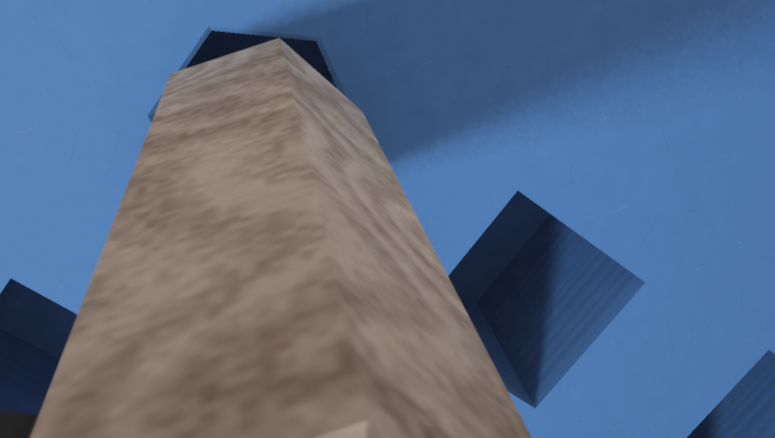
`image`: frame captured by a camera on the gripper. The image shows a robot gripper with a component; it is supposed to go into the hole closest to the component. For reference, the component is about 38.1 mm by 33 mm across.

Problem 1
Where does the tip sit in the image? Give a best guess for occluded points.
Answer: (257, 143)
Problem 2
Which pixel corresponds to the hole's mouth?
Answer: (257, 124)
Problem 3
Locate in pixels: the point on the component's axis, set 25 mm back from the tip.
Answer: (260, 191)
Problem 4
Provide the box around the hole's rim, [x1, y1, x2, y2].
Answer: [159, 32, 352, 209]
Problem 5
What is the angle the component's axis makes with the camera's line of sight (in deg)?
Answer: 16.4
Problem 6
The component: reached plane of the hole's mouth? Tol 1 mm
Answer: No
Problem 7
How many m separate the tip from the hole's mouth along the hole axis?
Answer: 0.0129 m
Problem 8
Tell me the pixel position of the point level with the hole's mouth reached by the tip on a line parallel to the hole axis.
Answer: (256, 124)
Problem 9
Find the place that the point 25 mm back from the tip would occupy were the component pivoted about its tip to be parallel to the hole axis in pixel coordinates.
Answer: (260, 191)
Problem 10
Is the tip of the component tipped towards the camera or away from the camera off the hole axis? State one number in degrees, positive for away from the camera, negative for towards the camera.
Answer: 0.0
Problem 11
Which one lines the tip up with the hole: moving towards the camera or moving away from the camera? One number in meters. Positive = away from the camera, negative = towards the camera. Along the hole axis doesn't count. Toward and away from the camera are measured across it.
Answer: 0.0000
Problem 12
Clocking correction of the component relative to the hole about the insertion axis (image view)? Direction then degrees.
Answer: CW 23.9 deg
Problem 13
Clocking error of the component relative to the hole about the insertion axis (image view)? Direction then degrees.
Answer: CCW 23.9 deg
